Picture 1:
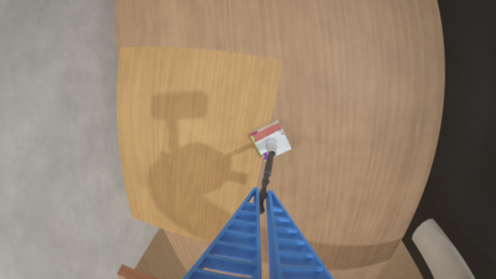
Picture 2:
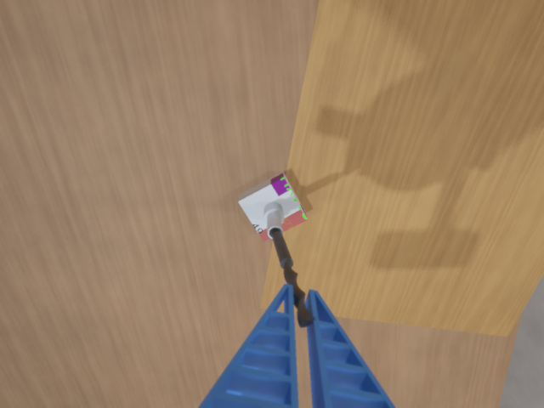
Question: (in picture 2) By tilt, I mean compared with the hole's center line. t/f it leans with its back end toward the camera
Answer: true
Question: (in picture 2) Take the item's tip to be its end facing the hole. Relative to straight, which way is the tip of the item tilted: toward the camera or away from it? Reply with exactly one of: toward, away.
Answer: away
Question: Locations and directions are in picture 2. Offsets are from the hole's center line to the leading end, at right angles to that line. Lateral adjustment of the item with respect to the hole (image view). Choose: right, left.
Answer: Left
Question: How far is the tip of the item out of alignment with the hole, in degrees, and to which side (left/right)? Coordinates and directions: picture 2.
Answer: 6 degrees, left
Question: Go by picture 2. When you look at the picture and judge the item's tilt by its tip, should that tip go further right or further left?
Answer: The tip should go further right.
